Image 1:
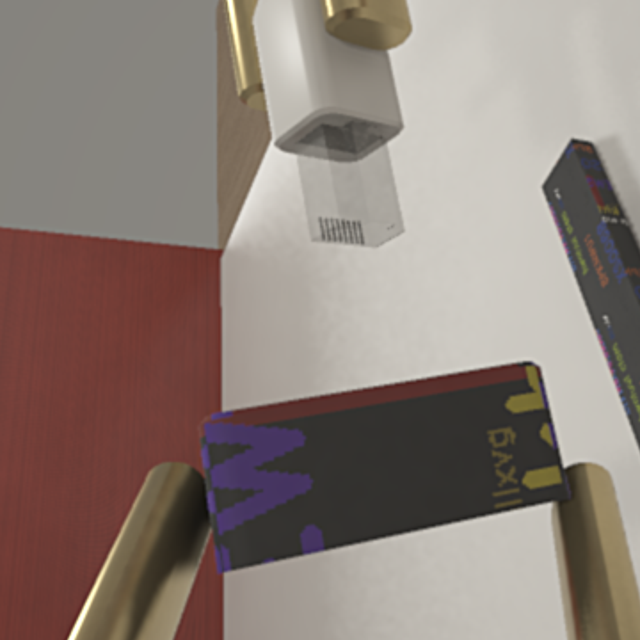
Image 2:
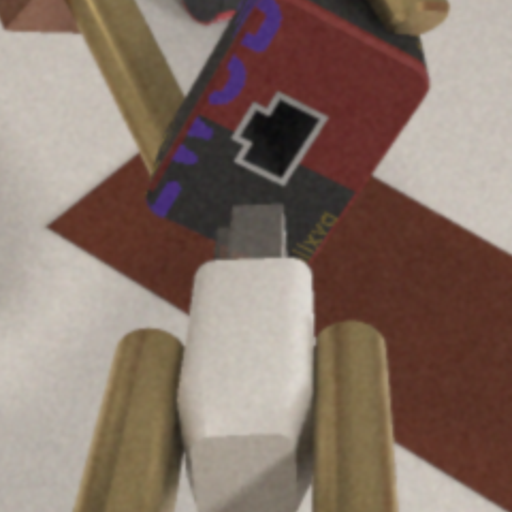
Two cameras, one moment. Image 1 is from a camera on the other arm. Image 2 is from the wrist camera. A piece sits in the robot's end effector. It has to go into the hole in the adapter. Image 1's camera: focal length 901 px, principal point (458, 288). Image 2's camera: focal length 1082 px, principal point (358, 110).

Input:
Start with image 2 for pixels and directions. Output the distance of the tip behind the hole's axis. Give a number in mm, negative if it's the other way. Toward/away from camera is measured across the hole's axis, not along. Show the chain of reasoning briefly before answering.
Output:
Image 2: tip at (260, 240), hole at (280, 139)
Image 1: tip at (358, 237), hole at (362, 403)
Let g be the gap along the axis, d the offset away from image 2's camera, and s the offset to the right in image 2
s ≈ -1.8 mm
In image 2 it looks 13.6 mm out along the axis: 0.48 g + 0.88 d + 0.01 s = 13.6
In image 1 it looks 22.6 mm out along the axis: 0.99 g - 0.08 d - 0.11 s = 22.6
Solving: g = 22.9 mm, d = 3.0 mm
=> 3.0

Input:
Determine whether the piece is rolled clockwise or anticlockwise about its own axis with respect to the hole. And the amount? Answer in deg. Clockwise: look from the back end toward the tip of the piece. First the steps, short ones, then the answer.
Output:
Across its tip, its midline runs from (227, 242) to (293, 239)
Matched to the hole, that would run from (231, 227) to (289, 254)
So it's rolled about 32° anticlockwise
=> 32 degrees anticlockwise

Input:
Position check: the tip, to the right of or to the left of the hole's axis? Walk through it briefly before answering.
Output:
Tip at (260, 240), hole at (280, 139)
Gap along the axis ≈ 22.8 mm
Pushed straight in, it lands at (267, 156)
Its miss has a component of 11.6 px to the left
Scale that way ≈ 6.65 px/mm
Offset = 11.6 / 6.65 = 1.7 mm
=> Left

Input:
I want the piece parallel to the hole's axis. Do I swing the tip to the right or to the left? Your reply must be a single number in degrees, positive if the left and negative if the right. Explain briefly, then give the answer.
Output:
Tip at (260, 240)
30 mm back along its center line: (250, 397)
If it were straight, that would be at (247, 396)
The difference has a component of 3.3 px to the right
At about 9.3 px/mm, that's 3.3 / 9.3 = 0.4 mm
Its back end leans asin(0.4 / 30) = 1° that way, so its tip points to the left
=> -1
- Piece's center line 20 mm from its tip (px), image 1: (334, 108)
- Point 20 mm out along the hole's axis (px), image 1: (336, 260)
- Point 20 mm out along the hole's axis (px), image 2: (276, 210)
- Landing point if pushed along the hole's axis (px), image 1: (389, 398)
